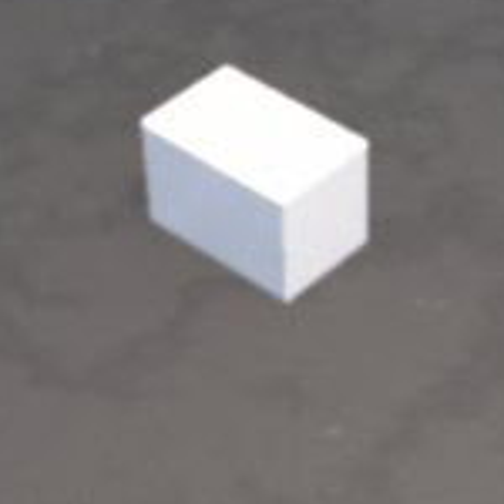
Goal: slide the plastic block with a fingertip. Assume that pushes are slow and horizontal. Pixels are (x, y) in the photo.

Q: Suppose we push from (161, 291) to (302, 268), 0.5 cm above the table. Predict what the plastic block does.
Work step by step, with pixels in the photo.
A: In the photo, it goes mostly right.
The center of mass is at (255, 182). Projected to the push's height, it's at (257, 218).
The push's line passes below the center of mass.
Pushing right, below the center of mass, turns it counterclockwise.
Answer: It slides, and turns counterclockwise by about 35° (seen from above).
